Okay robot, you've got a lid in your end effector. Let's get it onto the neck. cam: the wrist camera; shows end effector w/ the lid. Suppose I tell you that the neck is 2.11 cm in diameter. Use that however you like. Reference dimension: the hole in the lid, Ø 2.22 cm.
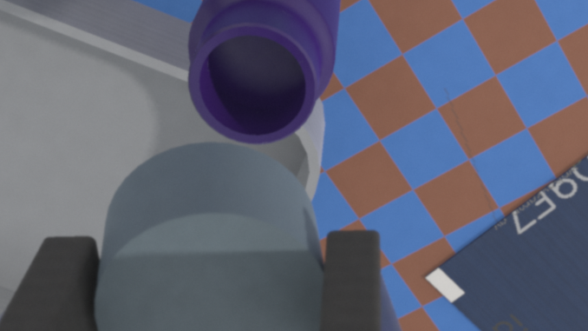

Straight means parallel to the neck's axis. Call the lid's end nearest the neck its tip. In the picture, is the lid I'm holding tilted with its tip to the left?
Yes
